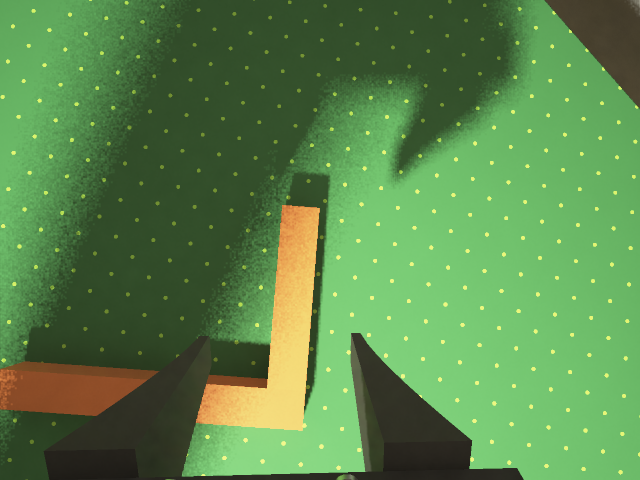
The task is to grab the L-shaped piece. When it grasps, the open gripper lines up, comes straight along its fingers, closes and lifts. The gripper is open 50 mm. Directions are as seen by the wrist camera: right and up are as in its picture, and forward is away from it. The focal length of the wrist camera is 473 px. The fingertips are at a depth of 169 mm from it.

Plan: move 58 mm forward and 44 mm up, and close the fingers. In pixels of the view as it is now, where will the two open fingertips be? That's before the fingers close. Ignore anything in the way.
[237, 230] and [342, 229]

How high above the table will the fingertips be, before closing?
27 mm

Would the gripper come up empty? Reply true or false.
true
